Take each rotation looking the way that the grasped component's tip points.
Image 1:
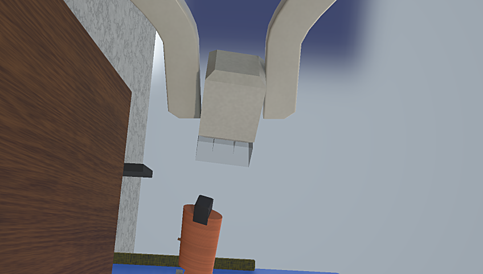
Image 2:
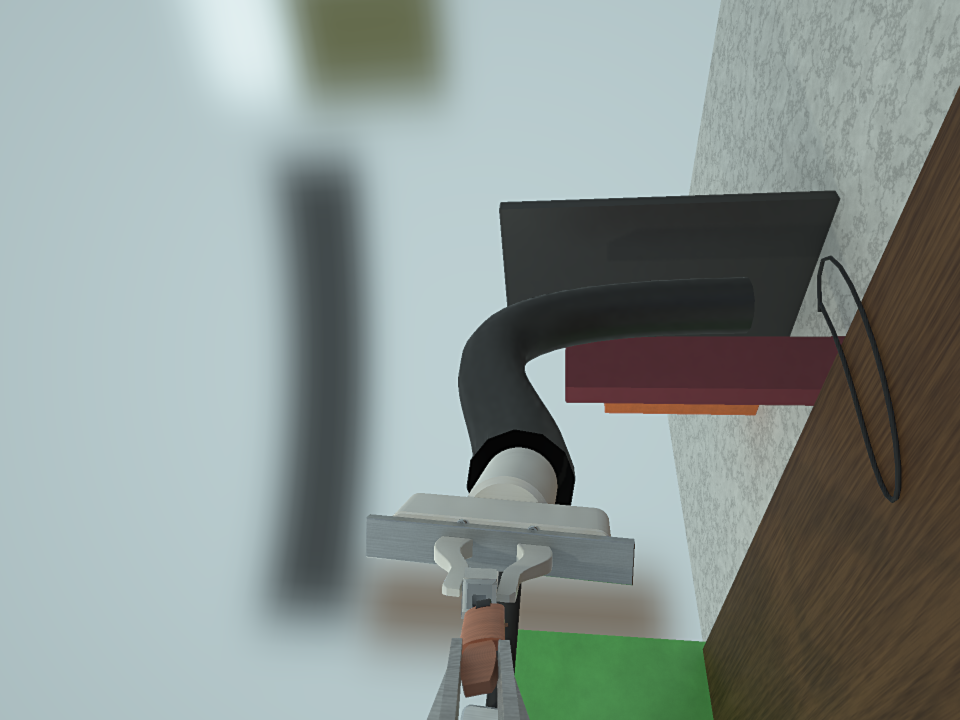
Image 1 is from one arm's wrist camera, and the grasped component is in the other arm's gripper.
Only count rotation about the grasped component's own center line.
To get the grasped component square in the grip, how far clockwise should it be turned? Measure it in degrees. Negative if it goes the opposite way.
+13
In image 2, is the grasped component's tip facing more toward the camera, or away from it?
Away
